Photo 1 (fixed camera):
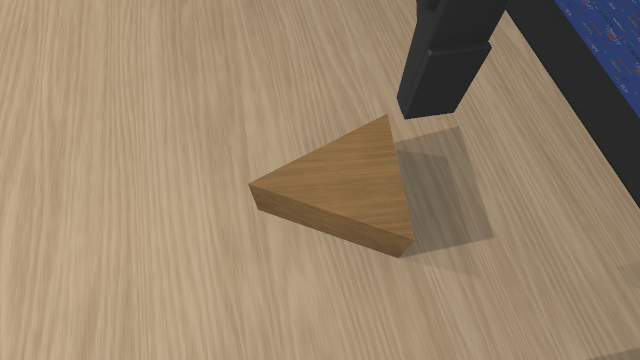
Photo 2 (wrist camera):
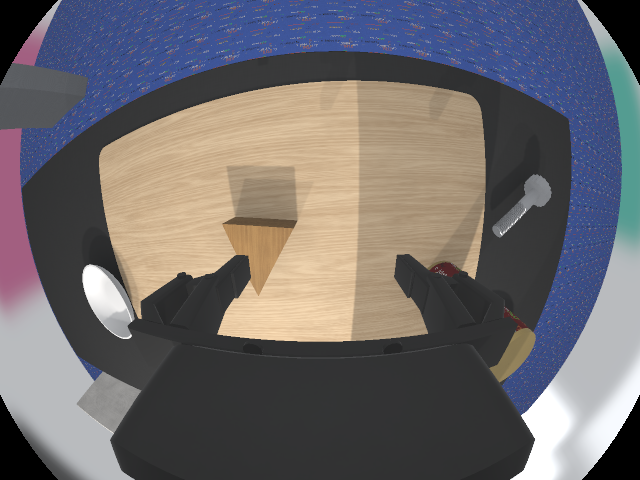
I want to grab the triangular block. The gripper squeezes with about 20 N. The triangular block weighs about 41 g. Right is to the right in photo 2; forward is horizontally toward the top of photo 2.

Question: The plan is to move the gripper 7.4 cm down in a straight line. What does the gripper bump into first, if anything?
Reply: The triangular block
